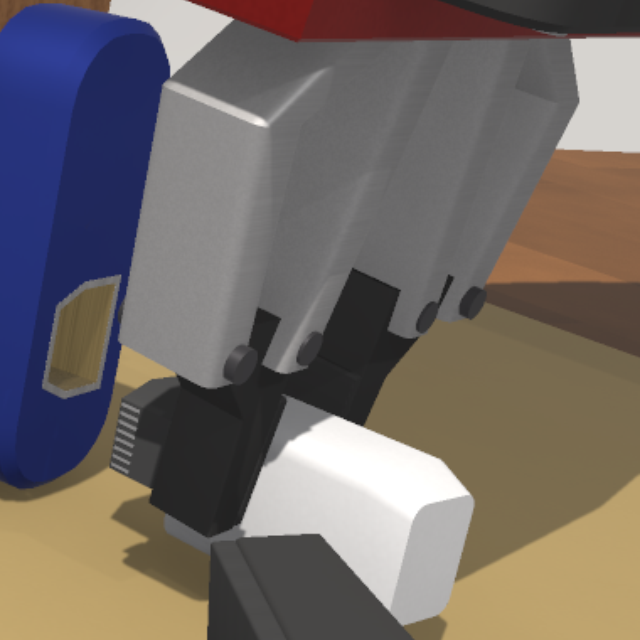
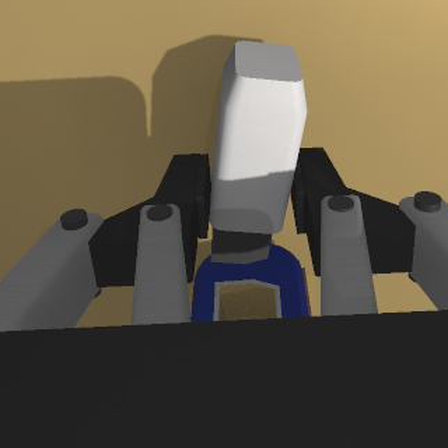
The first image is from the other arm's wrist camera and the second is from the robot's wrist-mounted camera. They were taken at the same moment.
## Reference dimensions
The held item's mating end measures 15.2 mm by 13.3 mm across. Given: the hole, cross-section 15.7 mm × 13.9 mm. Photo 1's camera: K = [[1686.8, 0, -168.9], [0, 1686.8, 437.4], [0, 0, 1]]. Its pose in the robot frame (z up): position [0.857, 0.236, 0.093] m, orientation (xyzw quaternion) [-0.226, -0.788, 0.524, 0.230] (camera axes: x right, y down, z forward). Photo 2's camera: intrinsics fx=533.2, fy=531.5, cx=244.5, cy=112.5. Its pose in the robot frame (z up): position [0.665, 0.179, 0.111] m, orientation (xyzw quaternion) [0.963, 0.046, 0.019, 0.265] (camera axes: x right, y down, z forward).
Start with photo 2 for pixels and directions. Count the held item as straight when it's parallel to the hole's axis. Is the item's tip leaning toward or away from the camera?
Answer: It's leaning away from the camera.
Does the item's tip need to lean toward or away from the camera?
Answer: It needs to lean toward the camera.
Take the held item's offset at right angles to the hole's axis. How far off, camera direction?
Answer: 9.5 mm too far from the camera.
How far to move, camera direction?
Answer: 9.5 mm toward the camera.
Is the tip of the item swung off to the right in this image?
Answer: No.
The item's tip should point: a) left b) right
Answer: b
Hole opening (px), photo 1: (80,339)
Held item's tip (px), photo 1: (146,427)
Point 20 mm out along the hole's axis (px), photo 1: (198,380)
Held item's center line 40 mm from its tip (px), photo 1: (372,533)
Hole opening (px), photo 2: (247,309)
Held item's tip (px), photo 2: (239,240)
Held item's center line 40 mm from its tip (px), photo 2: (261,99)
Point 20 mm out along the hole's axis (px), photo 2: (238,249)
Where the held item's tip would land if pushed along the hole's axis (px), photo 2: (244,278)
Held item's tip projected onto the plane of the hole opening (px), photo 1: (71,399)
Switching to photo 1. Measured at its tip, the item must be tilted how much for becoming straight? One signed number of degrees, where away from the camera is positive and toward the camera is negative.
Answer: -11.8°
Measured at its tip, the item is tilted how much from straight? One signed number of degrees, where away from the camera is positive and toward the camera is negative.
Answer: +11.8°
